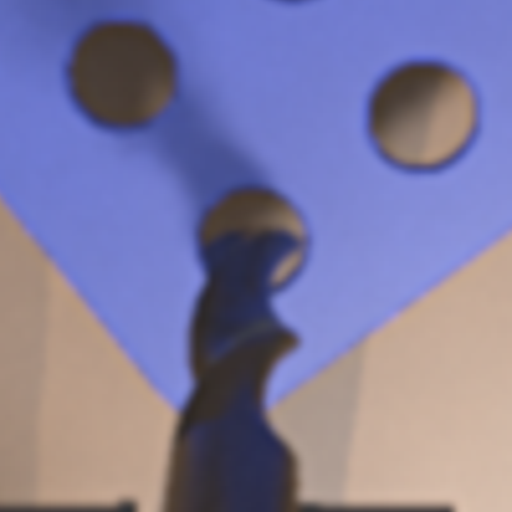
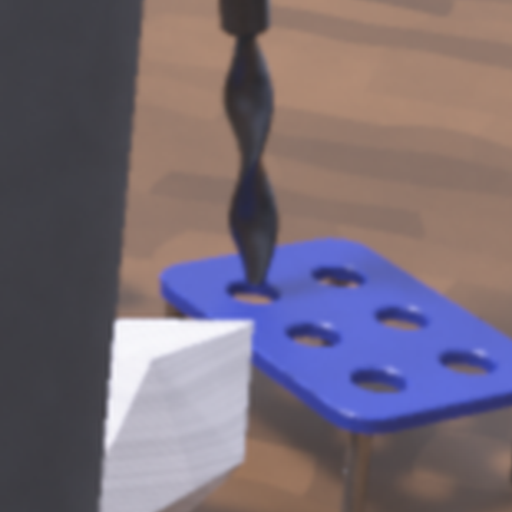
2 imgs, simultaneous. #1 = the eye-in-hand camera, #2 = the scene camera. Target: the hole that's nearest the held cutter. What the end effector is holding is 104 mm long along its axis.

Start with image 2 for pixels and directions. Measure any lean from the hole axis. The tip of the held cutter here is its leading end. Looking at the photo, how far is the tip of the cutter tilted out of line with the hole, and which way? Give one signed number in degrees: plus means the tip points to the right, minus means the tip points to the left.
7°

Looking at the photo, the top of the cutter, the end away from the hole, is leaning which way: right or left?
left
